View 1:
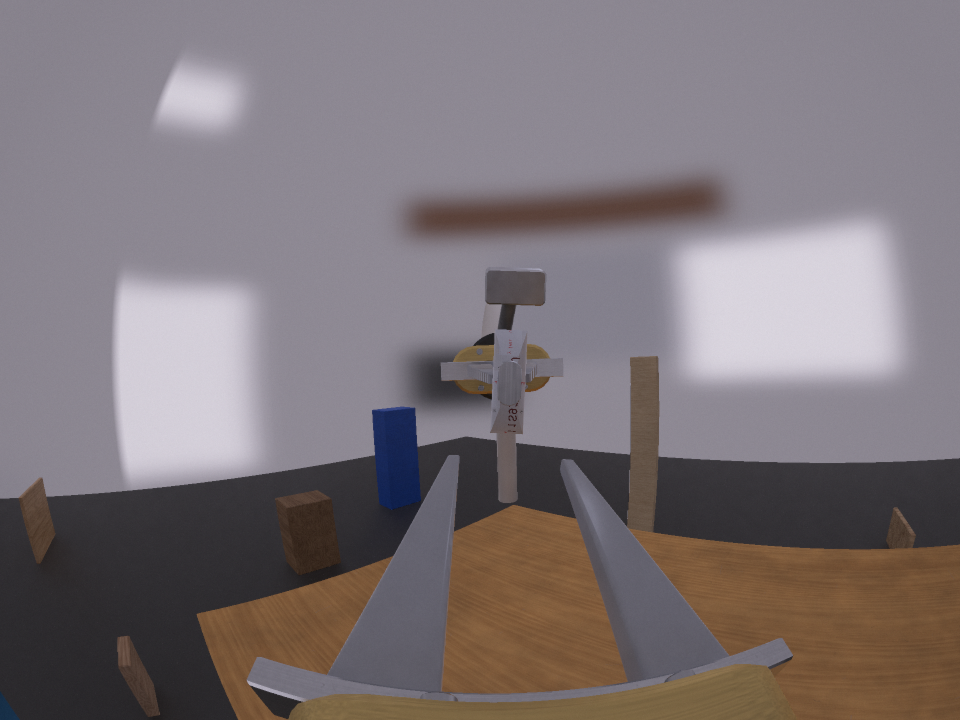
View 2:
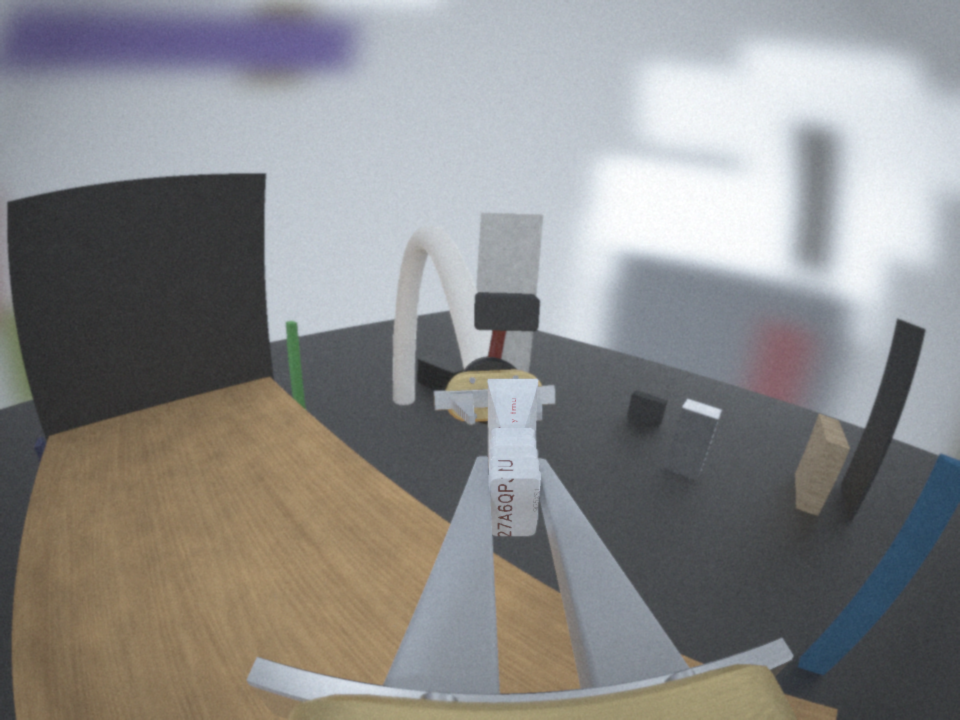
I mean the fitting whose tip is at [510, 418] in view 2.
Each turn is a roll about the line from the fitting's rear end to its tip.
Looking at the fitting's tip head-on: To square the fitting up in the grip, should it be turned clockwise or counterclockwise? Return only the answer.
counterclockwise
